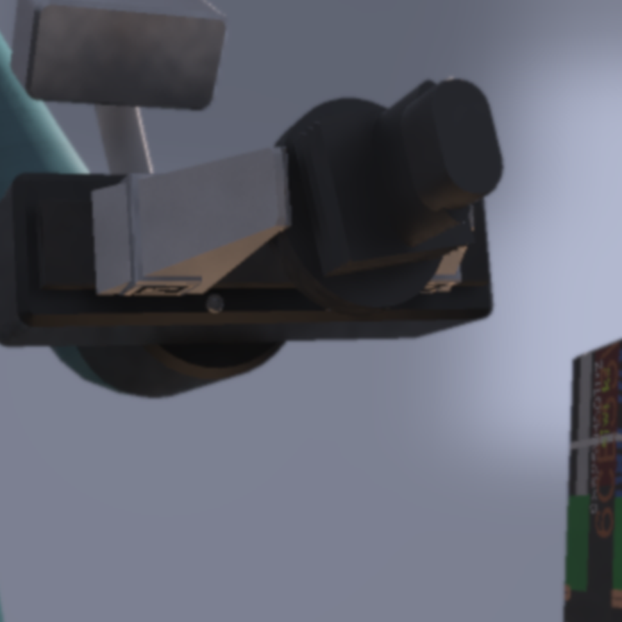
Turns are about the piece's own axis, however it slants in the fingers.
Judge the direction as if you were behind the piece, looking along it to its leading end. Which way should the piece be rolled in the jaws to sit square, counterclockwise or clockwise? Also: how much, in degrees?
Counterclockwise, 8°

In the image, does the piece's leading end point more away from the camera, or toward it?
Toward
